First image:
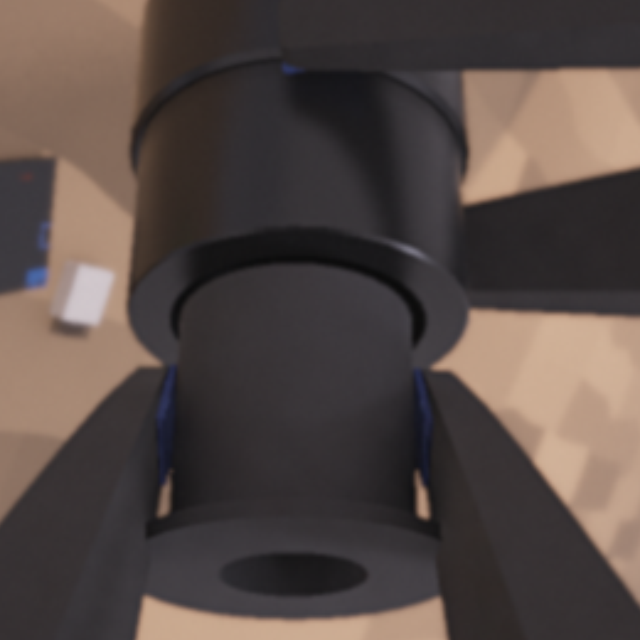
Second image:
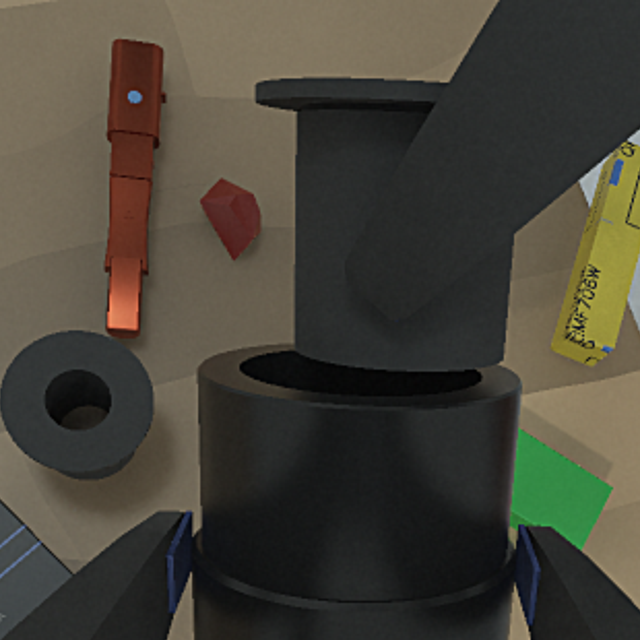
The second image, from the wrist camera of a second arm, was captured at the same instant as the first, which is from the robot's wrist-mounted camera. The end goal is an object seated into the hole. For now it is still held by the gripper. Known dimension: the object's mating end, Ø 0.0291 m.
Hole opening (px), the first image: (298, 326)
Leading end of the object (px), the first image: (296, 326)
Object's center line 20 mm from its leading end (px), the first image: (294, 473)
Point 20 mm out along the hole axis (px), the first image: (297, 466)
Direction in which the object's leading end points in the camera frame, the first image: [-0.01, -0.89, 0.46]
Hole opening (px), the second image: (361, 369)
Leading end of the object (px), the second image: (399, 350)
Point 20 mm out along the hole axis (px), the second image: (366, 220)
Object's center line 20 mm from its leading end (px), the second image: (406, 198)
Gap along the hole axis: 0.3 cm
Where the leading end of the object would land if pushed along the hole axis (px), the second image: (398, 371)
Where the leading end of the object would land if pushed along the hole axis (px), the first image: (296, 306)

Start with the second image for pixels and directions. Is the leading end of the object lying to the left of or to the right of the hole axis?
Right

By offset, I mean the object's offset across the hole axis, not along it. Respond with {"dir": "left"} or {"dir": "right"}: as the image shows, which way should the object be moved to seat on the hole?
{"dir": "left"}
